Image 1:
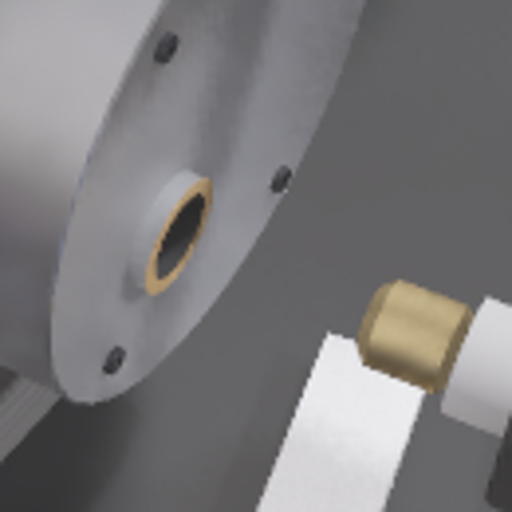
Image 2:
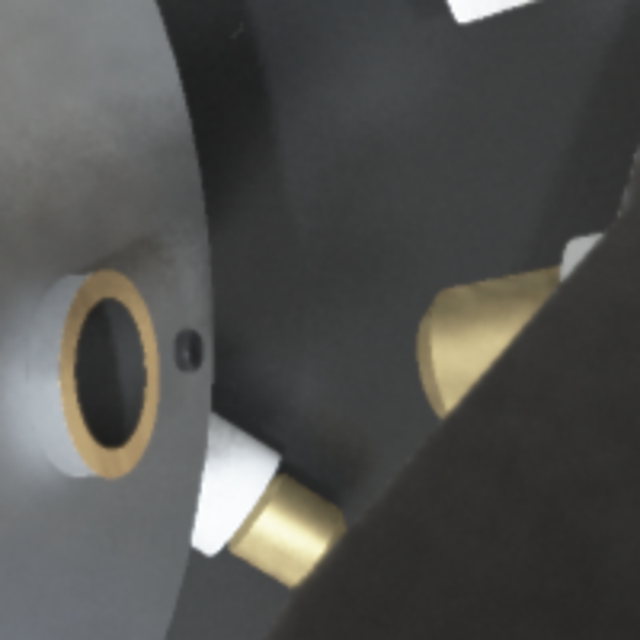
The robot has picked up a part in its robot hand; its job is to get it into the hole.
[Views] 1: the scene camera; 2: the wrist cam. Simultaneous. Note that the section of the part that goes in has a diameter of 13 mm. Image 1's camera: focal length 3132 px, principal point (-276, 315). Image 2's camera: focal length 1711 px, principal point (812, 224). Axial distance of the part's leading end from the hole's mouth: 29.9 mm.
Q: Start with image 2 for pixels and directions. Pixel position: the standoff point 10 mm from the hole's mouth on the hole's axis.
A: (221, 367)
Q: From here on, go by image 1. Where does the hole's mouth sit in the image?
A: (179, 236)
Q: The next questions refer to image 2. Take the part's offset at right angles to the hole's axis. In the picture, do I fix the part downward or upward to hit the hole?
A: Fix it upward in the picture.
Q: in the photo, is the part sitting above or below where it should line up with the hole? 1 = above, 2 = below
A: 2
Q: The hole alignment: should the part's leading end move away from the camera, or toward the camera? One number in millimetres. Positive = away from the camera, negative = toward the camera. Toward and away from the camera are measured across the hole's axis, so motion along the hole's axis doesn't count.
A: +1.8
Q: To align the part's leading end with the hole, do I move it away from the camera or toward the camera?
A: away
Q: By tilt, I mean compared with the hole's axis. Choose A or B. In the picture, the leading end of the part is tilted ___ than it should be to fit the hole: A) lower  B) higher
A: A
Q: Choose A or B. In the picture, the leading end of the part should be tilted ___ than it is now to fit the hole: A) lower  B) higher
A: B
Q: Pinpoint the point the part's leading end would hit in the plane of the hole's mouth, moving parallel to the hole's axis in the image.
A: (102, 386)
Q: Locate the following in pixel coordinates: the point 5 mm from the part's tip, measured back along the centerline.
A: (493, 356)
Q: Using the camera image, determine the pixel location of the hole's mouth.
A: (111, 373)
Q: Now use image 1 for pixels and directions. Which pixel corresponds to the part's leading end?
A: (368, 317)
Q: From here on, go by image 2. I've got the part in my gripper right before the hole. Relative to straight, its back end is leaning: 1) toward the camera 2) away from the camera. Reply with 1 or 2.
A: 1
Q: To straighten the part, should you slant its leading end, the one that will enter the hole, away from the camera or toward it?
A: toward
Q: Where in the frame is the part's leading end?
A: (438, 367)
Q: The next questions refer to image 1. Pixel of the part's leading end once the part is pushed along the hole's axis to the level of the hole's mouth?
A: (181, 225)
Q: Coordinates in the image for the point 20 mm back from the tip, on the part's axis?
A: (506, 372)
